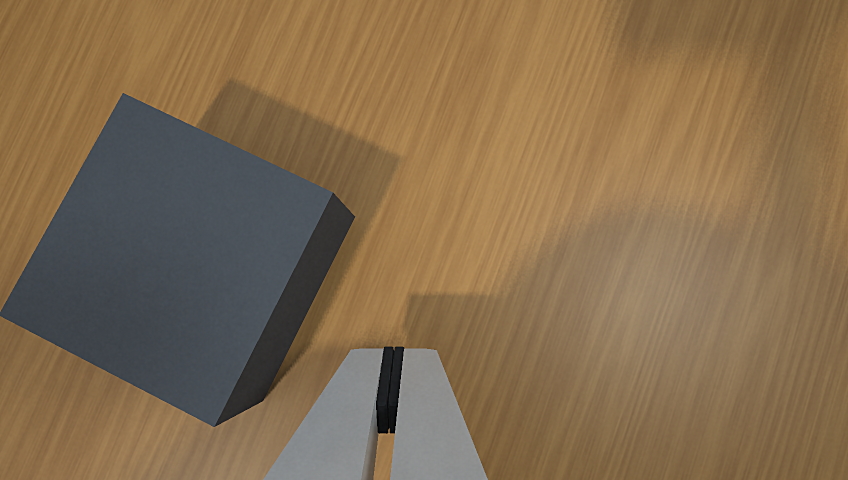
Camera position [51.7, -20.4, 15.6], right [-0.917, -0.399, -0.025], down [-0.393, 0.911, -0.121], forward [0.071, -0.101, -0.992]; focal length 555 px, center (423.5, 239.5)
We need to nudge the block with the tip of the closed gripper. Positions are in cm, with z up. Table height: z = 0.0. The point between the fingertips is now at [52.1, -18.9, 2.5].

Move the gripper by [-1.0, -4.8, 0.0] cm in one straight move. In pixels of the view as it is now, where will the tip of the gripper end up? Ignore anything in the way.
[512, 190]

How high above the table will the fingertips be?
2.5 cm

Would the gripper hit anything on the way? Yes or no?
No
